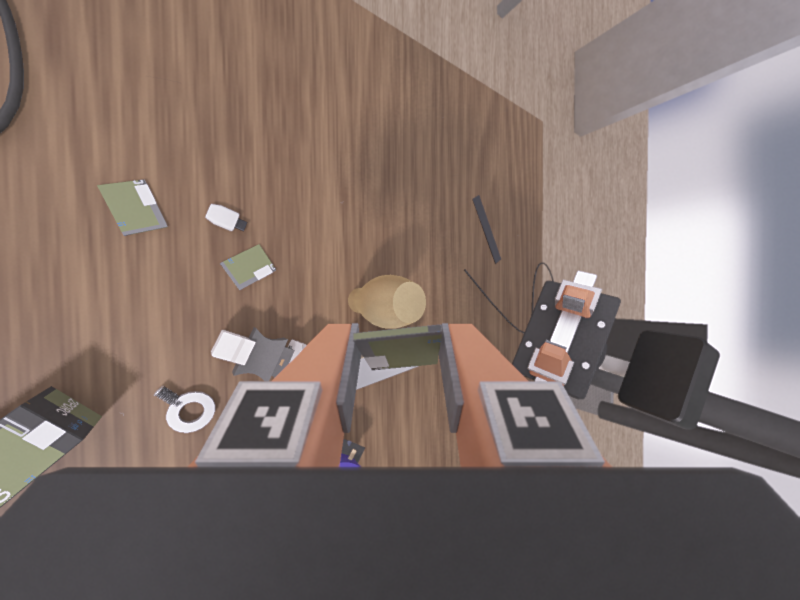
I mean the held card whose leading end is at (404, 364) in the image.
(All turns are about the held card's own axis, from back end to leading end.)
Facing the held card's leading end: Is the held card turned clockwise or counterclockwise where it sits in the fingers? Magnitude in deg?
Clockwise, 4°

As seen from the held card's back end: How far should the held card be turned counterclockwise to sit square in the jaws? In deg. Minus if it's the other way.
-4

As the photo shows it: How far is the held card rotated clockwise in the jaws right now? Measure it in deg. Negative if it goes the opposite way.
-4
